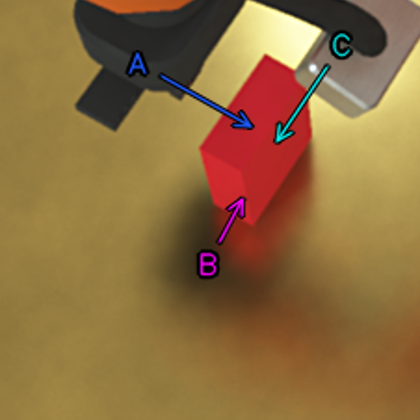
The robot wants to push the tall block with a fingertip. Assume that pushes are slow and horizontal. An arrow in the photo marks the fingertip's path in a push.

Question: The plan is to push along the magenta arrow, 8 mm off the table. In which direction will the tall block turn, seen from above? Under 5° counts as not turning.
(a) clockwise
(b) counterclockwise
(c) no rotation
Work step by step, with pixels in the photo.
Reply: The push goes from [219, 242] to [242, 199].
In the photo, it goes mostly up.
The center of mass is at [258, 141]. Projected to the push's height, it's at [262, 163].
The push's line passes through the center of mass.
Pushing up, through the center of mass, slides it with almost no turn.
Answer: c
